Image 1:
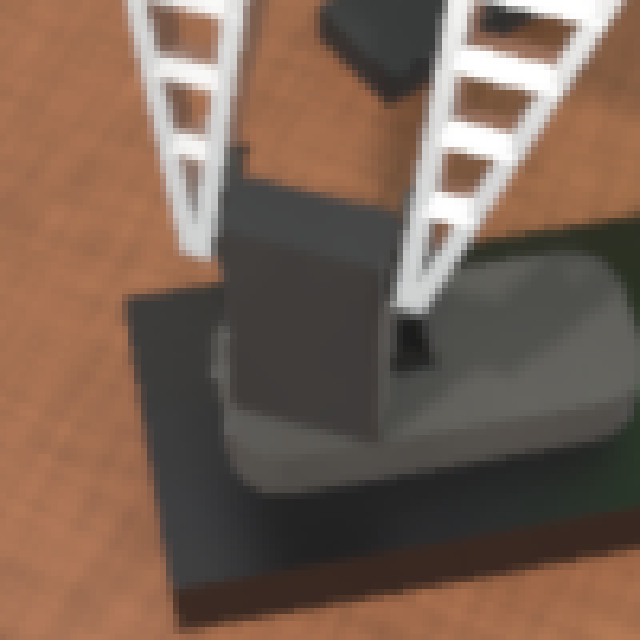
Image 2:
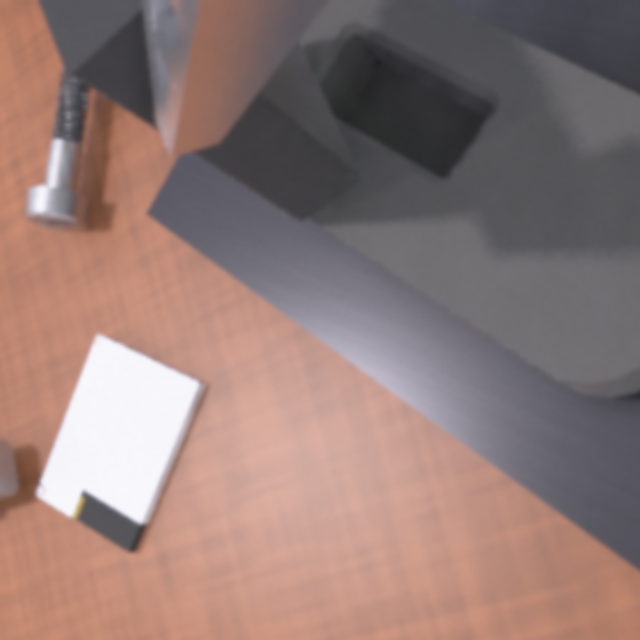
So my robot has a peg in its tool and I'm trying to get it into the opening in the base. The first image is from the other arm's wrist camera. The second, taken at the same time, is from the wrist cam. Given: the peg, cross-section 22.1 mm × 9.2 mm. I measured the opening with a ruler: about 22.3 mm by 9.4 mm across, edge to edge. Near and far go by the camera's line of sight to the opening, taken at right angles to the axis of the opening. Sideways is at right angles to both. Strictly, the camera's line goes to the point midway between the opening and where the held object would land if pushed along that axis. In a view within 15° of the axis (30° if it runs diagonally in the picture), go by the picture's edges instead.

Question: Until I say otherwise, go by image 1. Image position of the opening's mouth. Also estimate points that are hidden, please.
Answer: [355, 349]
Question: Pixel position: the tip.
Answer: [311, 398]
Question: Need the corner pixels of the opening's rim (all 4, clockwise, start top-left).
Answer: [277, 335], [421, 312], [434, 363], [288, 388]
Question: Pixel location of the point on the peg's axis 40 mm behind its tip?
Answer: [306, 245]
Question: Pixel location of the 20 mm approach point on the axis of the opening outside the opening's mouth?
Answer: [356, 276]
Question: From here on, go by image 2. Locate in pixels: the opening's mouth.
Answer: [394, 100]
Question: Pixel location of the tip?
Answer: [297, 129]
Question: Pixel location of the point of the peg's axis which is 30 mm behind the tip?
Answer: [166, 22]
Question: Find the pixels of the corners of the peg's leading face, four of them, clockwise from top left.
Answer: [236, 82], [295, 34], [362, 180], [298, 224]
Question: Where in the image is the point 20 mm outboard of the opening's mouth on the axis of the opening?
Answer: [325, 26]
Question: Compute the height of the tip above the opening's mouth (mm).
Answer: 2.1 mm
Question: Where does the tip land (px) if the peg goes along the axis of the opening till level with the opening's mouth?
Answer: [304, 135]
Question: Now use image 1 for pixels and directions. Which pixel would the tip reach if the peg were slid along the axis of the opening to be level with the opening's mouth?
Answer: [311, 406]
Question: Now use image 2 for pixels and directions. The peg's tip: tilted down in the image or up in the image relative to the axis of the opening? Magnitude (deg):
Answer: 0°
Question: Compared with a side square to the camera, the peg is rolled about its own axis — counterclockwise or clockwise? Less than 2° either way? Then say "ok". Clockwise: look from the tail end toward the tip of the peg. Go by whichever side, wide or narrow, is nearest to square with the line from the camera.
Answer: clockwise
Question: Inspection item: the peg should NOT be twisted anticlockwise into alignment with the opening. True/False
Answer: False
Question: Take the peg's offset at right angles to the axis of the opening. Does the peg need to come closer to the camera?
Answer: Yes.
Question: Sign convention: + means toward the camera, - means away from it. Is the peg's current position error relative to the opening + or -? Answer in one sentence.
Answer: The error is -.
